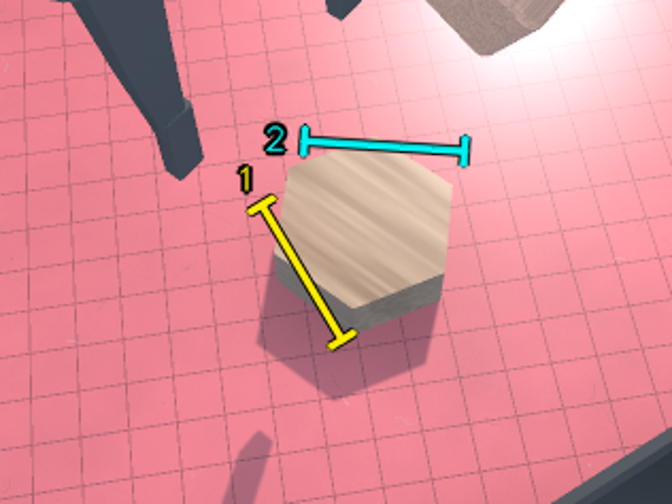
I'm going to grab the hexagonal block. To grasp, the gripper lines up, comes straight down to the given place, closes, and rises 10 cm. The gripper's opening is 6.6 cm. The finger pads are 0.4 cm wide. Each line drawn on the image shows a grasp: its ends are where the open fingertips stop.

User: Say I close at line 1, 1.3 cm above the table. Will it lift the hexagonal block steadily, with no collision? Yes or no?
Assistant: No
